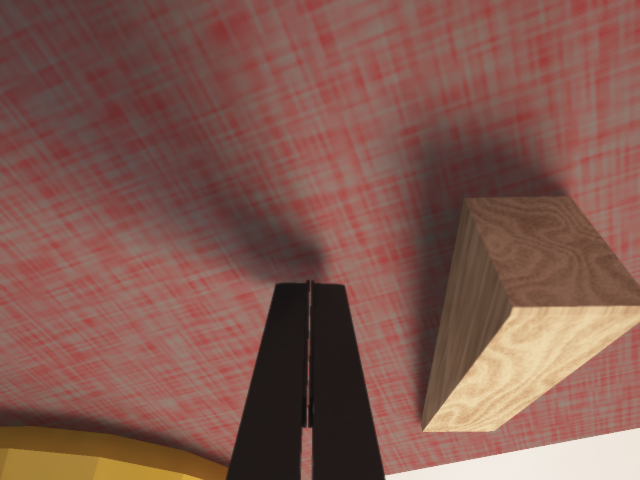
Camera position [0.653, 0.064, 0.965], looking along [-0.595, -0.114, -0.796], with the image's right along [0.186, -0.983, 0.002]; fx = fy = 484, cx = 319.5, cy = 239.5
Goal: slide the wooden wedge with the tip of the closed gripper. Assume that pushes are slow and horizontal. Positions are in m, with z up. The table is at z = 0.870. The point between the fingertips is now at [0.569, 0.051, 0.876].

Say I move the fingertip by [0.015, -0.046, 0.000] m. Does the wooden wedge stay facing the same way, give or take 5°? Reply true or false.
false
